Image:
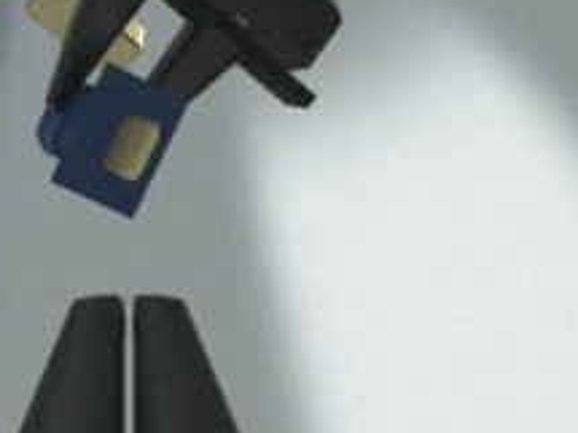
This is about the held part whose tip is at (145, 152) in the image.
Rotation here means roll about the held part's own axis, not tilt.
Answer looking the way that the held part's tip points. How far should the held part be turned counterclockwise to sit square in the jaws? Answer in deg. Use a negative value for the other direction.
+11
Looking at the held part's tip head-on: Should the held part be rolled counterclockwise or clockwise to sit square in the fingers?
clockwise
